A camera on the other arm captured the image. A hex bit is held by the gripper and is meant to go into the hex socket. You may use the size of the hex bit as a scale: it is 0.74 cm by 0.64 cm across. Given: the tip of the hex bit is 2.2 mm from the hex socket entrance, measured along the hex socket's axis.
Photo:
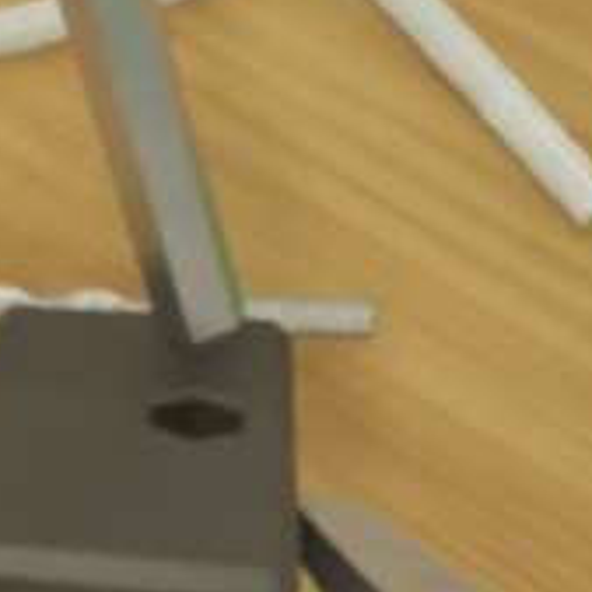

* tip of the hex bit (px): [204, 327]
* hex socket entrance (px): [196, 413]
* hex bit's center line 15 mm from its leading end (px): [155, 160]
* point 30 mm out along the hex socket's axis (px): [220, 21]
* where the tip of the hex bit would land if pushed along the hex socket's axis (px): [203, 352]
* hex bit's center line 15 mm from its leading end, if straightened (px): [215, 152]
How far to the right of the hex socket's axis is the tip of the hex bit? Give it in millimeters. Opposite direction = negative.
0
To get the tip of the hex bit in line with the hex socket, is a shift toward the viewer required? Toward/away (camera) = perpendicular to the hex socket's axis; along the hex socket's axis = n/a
yes
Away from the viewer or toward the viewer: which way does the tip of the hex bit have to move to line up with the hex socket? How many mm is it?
11 mm toward
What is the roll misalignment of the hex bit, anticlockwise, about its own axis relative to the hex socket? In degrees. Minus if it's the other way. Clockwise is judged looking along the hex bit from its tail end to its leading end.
-11
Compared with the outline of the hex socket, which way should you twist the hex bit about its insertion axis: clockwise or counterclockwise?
Twist it counterclockwise.
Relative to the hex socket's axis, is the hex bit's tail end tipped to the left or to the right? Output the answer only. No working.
left
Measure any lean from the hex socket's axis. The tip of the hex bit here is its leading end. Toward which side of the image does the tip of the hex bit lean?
Right
